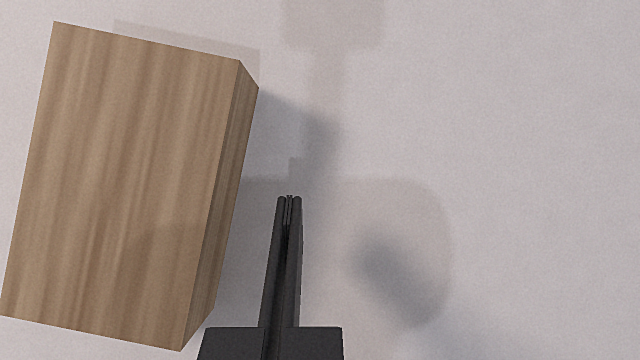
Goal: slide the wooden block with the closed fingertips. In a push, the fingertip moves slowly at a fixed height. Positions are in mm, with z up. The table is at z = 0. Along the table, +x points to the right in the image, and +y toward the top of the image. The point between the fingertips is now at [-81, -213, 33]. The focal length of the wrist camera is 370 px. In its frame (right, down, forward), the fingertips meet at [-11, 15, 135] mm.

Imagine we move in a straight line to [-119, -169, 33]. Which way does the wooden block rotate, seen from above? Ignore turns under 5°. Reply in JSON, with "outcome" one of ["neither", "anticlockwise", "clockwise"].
{"outcome": "anticlockwise"}

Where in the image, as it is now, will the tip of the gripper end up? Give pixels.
[184, 97]
